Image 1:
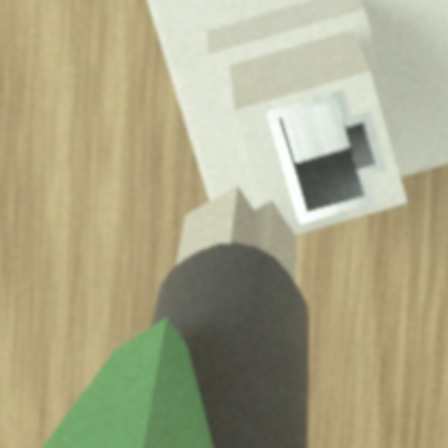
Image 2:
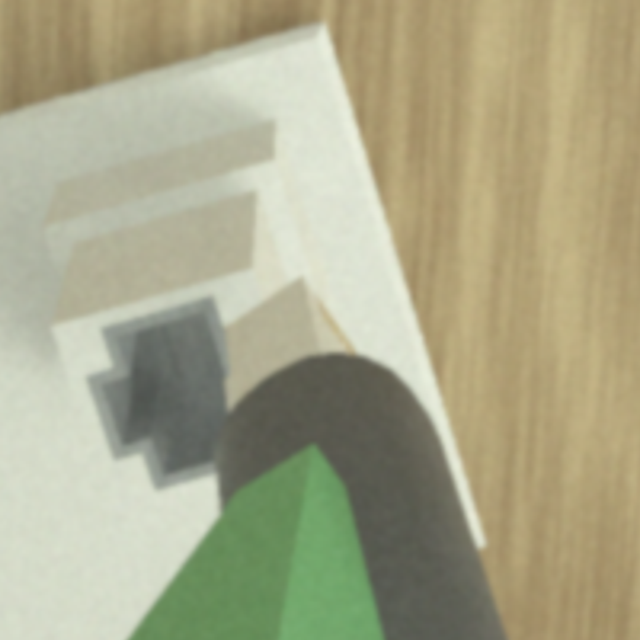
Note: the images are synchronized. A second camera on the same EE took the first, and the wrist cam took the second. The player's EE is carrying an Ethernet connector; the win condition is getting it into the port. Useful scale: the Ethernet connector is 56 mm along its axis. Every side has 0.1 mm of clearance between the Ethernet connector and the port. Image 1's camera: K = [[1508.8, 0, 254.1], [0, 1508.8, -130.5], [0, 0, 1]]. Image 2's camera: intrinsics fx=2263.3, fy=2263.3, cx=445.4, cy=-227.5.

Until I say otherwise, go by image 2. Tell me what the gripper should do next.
Tilt the Ethernet connector's rear end 5° left, pivoting on its tip. Twist it 17° clockwise, as seen from its rear end. Move the Ethernet connector 8.9 mm left and 7.0 mm to the far side. Then push it straight in.
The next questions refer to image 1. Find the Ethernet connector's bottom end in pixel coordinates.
(241, 242)
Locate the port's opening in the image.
(321, 157)
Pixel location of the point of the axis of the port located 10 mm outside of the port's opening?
(331, 192)
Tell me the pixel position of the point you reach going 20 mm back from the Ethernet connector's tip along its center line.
(230, 337)
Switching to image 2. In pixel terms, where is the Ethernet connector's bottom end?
(307, 361)
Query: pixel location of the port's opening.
(183, 394)
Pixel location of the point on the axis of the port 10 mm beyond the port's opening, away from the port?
(175, 458)
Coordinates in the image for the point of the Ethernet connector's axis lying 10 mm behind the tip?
(321, 423)
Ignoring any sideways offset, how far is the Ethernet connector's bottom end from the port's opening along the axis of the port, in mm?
8.1 mm
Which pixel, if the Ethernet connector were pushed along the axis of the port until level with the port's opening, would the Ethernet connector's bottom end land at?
(308, 313)
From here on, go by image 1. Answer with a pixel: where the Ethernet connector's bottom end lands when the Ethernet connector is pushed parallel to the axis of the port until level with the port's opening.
(237, 211)
